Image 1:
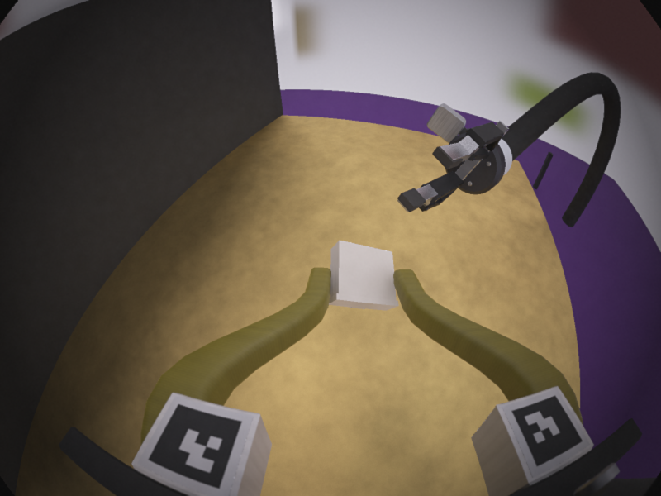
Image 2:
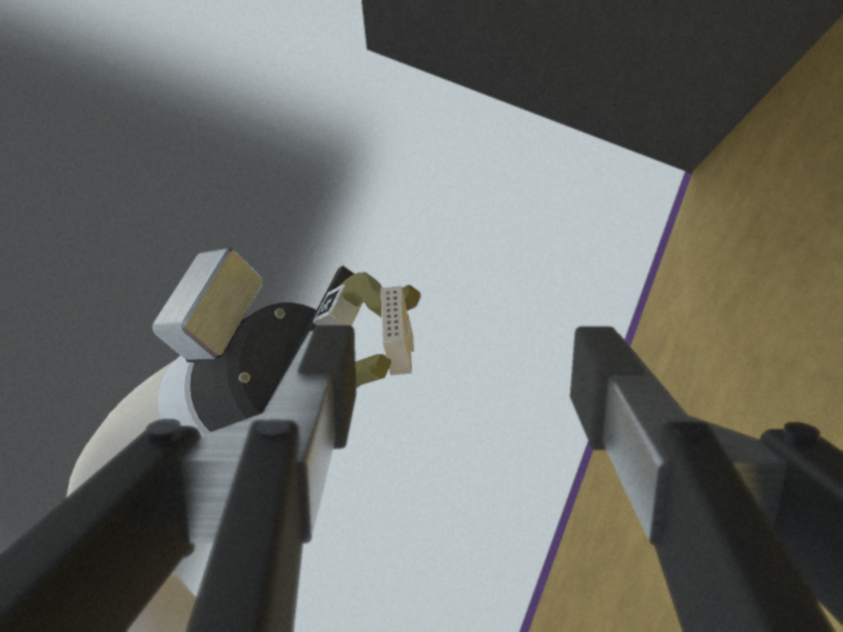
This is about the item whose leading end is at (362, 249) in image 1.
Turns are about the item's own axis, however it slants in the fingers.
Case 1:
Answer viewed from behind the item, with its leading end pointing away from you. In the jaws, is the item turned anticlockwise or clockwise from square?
Clockwise
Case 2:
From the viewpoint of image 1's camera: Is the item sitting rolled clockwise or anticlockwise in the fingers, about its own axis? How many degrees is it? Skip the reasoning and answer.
Clockwise, 24 degrees
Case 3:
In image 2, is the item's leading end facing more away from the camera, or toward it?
Toward
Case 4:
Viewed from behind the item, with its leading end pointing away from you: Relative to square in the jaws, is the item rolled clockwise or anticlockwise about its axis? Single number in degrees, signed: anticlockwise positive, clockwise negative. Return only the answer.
-24
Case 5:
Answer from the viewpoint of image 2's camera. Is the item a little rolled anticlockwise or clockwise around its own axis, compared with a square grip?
Anticlockwise
